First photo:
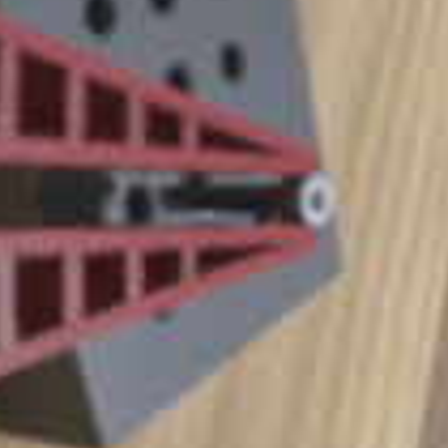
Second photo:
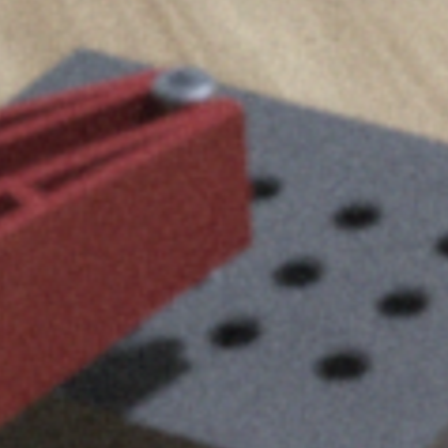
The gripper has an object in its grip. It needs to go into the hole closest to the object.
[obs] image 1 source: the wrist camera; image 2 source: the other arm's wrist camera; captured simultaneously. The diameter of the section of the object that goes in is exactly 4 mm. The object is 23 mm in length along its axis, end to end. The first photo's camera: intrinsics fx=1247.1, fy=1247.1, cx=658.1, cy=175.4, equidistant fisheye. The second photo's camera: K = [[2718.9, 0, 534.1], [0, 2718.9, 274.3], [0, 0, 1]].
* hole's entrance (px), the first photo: x=140, y=205
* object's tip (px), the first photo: x=167, y=198
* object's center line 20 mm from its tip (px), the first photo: x=298, y=199
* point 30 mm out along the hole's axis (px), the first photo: x=332, y=209
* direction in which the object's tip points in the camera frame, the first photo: [-0.95, 0.00, 0.31]
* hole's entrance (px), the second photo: x=231, y=331
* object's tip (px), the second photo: x=198, y=278
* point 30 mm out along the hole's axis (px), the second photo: x=214, y=71
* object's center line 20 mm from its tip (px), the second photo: x=185, y=103
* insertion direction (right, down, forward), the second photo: [-0.01, 0.84, 0.55]
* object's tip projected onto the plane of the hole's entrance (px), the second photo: x=202, y=337
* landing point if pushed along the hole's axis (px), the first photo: x=125, y=197

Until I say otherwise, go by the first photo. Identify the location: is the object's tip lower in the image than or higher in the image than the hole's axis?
higher

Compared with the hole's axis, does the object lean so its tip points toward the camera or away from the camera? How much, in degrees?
0°

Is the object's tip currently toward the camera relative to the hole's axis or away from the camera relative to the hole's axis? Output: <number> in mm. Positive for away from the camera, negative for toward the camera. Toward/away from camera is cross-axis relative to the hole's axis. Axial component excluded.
-2.9

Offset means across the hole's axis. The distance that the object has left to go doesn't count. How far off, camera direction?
2.9 mm too close to the camera.
